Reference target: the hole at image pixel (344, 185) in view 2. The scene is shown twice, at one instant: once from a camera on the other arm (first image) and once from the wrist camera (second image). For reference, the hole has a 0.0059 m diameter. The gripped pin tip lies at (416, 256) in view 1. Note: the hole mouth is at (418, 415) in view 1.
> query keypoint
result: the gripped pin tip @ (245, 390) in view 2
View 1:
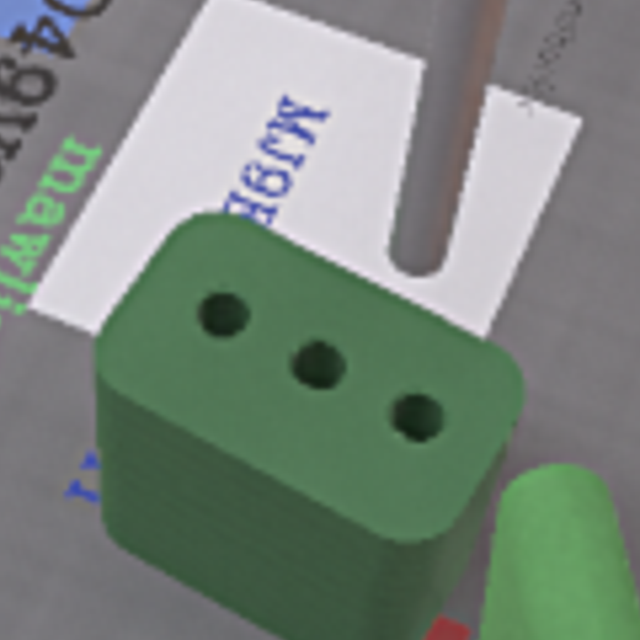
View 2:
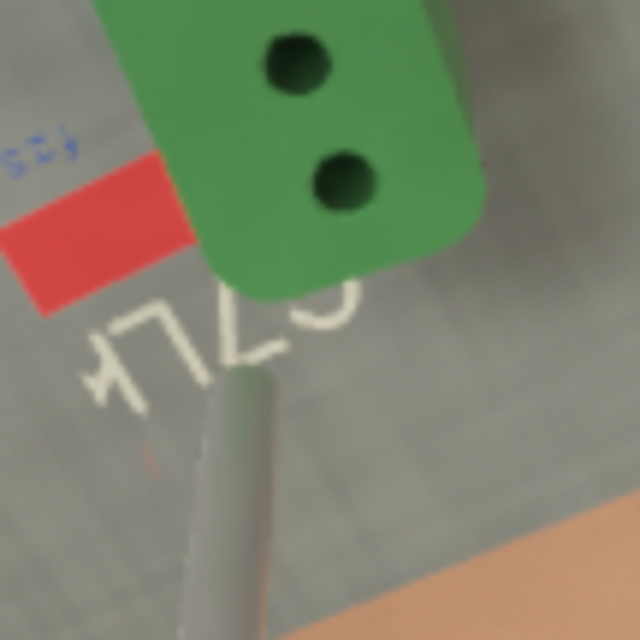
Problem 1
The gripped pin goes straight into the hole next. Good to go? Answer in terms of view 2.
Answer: No. Shift the gripped pin 7.1 mm right and 1.0 mm to the near side. Then push it straight in.
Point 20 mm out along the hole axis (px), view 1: (444, 317)
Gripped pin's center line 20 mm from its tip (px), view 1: (446, 119)
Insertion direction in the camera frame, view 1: [-0.01, 0.49, 0.87]
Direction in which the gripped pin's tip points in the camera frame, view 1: [-0.01, 0.49, 0.87]
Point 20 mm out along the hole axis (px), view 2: (343, 277)
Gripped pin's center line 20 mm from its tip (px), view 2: (231, 536)
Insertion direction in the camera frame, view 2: [0.00, -0.63, 0.78]
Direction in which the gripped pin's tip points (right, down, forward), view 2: [0.00, -0.63, 0.78]
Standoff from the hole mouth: 38.5 mm
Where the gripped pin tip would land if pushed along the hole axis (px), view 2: (265, 191)
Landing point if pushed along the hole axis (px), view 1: (372, 456)
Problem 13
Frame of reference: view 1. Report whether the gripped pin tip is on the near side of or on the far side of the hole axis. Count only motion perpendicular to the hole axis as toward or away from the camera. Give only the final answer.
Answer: Near side
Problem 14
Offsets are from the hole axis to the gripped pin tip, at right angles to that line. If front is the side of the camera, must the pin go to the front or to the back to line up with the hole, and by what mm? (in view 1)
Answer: To the back, 6.1 mm.
